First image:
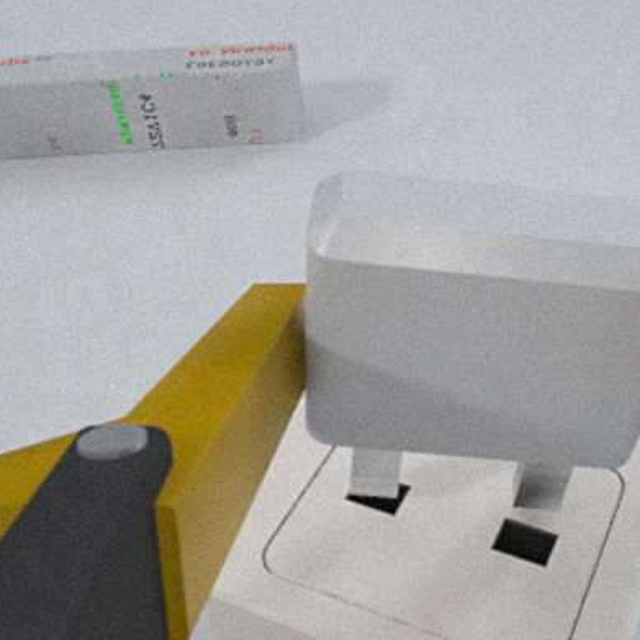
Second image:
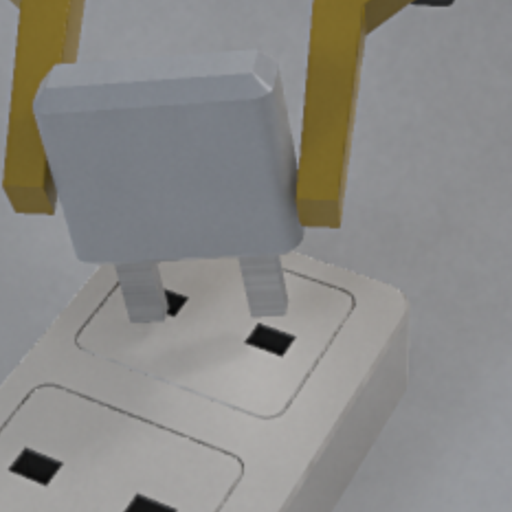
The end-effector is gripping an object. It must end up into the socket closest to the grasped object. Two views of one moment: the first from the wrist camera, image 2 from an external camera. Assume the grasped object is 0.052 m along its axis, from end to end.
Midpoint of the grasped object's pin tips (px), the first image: (455, 491)
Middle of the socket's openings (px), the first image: (449, 516)
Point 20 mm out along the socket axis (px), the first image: (445, 417)
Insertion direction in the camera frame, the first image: [0.00, 0.78, 0.63]
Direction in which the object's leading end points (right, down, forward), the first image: [-0.14, 0.70, 0.70]
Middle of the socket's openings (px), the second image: (216, 320)
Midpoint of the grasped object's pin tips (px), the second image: (209, 314)
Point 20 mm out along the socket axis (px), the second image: (209, 240)
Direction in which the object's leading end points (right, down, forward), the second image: [0.15, 0.79, 0.59]
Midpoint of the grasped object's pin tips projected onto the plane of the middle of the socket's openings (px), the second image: (210, 326)
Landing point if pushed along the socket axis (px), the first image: (455, 506)

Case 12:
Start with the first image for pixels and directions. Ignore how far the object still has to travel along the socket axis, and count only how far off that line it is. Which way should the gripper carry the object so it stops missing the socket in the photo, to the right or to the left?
It should carry it to the left.

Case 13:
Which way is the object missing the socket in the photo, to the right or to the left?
It's missing it to the right.

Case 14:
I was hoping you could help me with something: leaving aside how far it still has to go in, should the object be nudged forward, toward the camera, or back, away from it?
forward

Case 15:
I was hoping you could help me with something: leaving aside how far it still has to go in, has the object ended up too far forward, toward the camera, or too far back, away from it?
back

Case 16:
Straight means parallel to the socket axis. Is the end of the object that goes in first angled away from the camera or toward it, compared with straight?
away

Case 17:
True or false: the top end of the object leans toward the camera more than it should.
True

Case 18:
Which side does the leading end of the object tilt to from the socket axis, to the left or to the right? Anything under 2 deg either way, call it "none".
Left

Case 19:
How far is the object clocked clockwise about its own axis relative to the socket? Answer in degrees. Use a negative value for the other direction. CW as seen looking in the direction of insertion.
-22

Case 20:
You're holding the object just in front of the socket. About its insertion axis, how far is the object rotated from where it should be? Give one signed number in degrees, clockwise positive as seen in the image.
-22°

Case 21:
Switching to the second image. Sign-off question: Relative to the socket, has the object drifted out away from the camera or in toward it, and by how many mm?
In toward the camera, 2 mm

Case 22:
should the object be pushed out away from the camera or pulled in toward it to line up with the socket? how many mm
pushed out away from the camera, 2 mm
